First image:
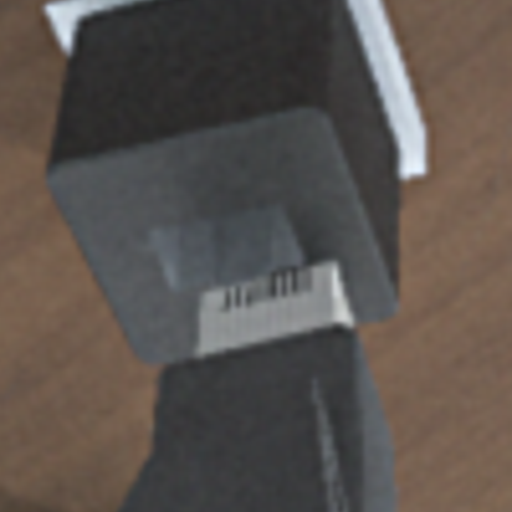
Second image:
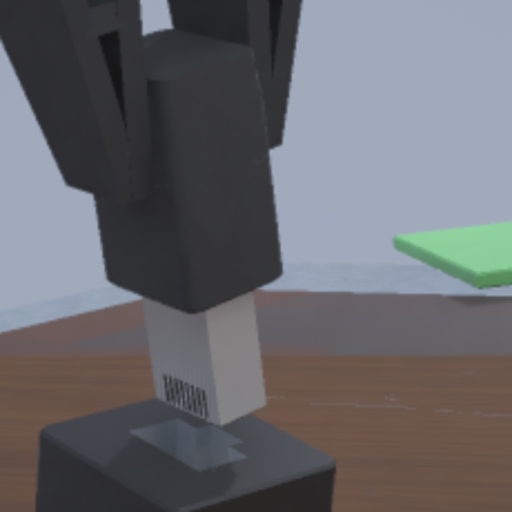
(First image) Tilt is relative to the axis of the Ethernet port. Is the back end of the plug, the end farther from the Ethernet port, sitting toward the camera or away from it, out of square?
Toward the camera
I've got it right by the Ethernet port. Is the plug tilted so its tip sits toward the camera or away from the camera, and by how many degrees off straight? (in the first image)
Tip away from the camera, 11°
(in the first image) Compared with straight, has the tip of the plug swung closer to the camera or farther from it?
farther
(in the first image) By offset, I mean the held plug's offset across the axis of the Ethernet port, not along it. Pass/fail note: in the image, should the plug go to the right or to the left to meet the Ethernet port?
To the left
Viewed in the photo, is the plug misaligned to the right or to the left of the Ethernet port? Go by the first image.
Right
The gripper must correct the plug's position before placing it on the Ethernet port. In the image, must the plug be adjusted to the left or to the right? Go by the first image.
To the left
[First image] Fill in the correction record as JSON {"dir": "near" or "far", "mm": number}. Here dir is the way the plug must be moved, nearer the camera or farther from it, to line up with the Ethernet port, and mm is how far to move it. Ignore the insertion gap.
{"dir": "near", "mm": 4.1}
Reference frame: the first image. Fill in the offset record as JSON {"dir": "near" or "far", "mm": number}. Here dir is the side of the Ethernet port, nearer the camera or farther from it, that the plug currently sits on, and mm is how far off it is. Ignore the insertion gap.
{"dir": "far", "mm": 4.1}
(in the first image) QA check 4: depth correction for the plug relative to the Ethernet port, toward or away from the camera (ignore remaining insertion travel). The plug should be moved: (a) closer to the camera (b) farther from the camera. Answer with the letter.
a
